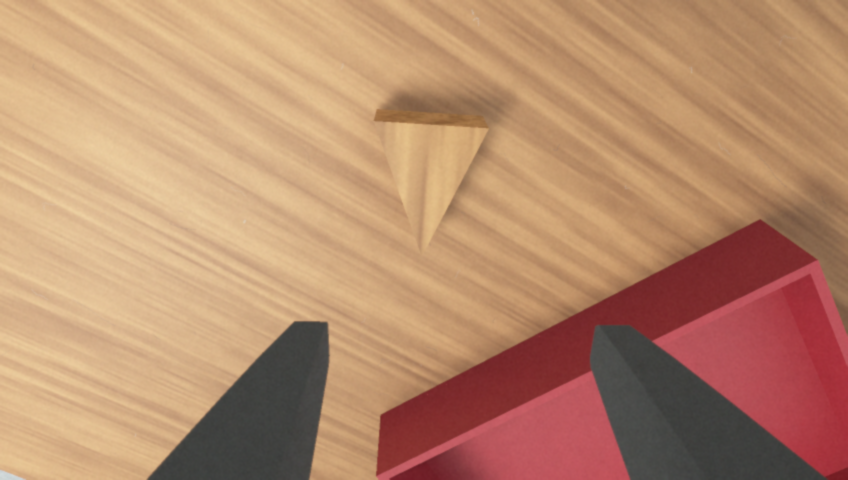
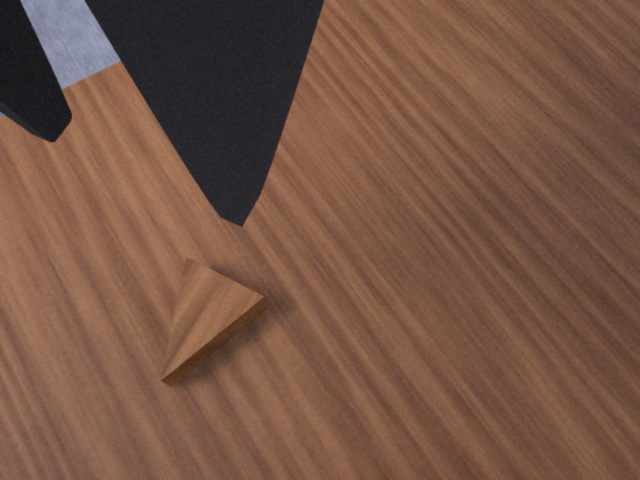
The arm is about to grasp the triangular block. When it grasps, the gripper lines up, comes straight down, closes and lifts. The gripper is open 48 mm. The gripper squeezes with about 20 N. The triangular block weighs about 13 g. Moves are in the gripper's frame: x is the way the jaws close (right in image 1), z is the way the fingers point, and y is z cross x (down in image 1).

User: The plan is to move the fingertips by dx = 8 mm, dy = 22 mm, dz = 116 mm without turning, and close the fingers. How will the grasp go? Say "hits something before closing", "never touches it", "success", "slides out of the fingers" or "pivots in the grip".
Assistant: never touches it

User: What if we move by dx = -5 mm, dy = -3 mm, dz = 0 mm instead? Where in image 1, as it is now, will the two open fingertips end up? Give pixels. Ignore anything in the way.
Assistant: (301, 327) and (568, 330)
